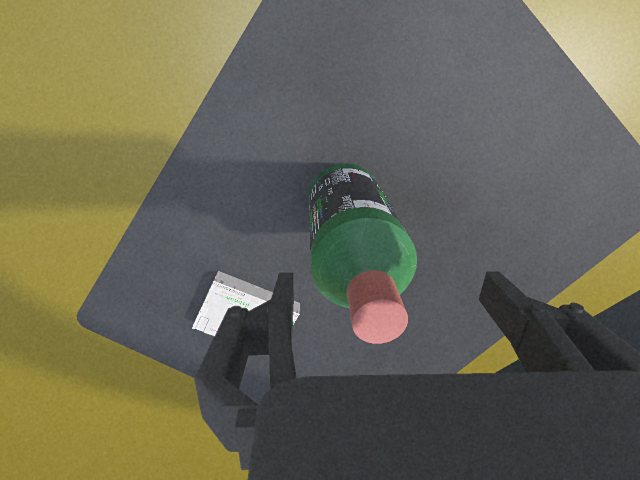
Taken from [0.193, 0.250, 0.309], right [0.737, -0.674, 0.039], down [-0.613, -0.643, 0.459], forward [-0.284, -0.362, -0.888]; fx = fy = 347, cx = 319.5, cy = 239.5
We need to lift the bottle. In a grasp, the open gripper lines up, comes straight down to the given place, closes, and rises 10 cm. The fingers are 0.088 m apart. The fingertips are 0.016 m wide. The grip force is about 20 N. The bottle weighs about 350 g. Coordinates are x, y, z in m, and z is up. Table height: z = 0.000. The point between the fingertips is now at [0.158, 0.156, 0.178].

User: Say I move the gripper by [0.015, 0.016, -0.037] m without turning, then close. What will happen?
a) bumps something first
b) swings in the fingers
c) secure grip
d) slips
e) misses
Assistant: e

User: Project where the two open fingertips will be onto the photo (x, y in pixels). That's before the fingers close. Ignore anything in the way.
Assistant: [294, 210] and [460, 211]
